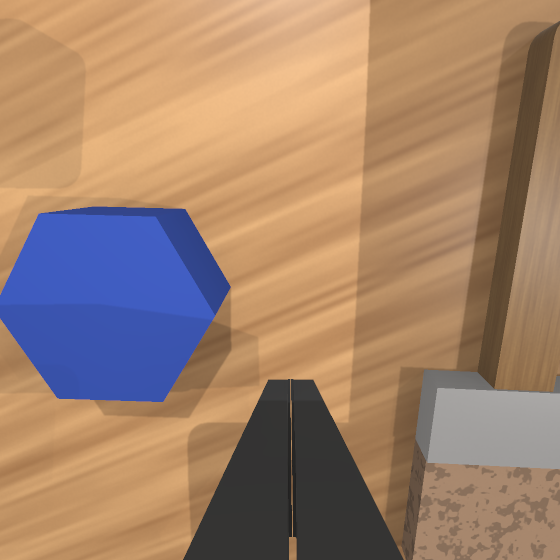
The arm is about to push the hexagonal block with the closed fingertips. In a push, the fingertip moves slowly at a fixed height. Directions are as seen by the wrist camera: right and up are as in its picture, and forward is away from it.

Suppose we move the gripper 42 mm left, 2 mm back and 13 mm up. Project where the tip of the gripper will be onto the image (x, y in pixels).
(139, 361)

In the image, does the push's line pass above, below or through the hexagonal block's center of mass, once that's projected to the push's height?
Below it

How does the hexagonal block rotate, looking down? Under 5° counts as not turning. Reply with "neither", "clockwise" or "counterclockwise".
clockwise
